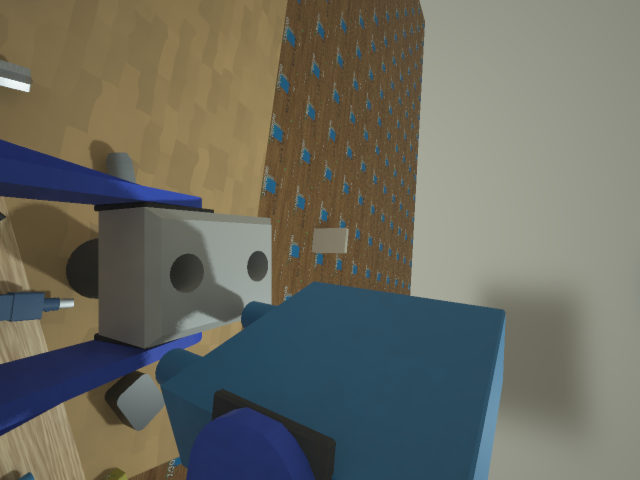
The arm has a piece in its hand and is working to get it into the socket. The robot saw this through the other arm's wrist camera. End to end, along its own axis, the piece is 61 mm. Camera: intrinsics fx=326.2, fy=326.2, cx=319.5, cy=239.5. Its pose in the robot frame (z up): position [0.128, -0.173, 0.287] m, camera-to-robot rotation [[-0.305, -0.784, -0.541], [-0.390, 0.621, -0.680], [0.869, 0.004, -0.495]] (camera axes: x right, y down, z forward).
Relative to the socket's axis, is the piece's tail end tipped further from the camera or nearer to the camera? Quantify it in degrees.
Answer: 1° nearer

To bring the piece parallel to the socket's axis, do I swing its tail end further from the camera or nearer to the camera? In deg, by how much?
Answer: 1° further

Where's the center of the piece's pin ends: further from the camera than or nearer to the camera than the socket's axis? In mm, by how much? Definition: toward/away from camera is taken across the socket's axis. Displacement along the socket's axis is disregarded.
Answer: 1 mm nearer

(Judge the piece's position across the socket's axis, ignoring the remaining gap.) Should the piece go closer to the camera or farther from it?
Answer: Farther

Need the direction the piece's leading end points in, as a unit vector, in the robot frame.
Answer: [0.00, -0.08, -1.00]

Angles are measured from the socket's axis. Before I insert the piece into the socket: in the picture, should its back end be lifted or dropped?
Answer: Lifted

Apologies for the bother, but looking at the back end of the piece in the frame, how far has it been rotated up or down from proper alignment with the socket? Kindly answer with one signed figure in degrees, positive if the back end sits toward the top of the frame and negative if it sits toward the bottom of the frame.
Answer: -3°

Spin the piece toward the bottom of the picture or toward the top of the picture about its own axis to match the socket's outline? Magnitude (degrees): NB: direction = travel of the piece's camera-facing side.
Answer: 16° up

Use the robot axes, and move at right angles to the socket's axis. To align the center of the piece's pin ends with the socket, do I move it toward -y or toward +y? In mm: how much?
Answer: 15 mm -y

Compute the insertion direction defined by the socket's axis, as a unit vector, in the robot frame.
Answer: [-0.02, -0.02, -1.00]

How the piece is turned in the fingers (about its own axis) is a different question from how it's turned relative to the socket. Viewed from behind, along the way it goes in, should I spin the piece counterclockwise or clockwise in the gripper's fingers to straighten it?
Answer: clockwise
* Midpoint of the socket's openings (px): (227, 269)
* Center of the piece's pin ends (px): (215, 337)
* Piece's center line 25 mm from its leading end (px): (295, 364)
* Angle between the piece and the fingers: 90°
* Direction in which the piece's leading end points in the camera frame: [-0.83, -0.05, 0.55]
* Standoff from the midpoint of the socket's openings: 2 mm
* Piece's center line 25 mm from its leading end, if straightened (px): (297, 356)
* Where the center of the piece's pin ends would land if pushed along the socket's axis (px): (209, 336)
